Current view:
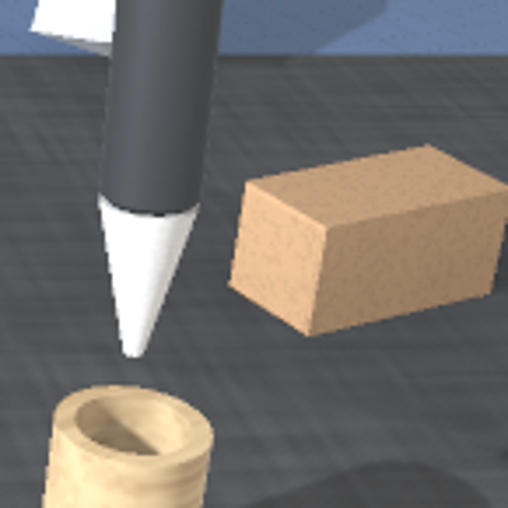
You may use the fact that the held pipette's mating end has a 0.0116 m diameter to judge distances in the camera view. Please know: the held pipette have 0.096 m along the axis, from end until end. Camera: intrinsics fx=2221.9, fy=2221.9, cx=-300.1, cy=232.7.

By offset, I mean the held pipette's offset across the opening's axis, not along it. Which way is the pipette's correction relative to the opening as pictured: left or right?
Right
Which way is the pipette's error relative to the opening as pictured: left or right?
Left
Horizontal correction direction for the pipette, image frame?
right
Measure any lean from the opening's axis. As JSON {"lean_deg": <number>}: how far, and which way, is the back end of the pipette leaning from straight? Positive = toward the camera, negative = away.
{"lean_deg": -3}
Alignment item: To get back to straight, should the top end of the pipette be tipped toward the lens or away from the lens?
The top end should be tipped 3° toward the lens.
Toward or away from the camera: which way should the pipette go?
Toward the camera
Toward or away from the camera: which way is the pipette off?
Away from the camera
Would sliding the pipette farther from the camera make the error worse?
Yes
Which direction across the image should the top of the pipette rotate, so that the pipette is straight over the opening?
Right
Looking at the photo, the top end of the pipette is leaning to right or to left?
left
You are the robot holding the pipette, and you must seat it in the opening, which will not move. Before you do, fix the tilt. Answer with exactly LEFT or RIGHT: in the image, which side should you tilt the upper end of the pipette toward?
RIGHT
